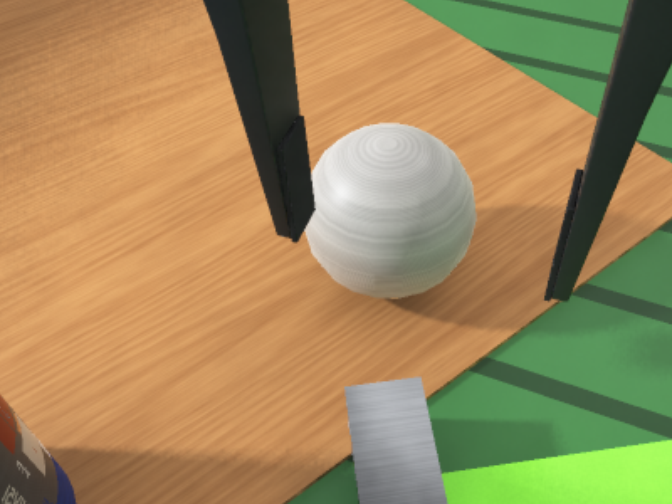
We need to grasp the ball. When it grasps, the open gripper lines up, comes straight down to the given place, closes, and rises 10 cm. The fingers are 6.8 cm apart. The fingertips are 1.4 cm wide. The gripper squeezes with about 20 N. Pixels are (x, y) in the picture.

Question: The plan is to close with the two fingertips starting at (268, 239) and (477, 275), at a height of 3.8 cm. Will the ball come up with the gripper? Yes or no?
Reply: No
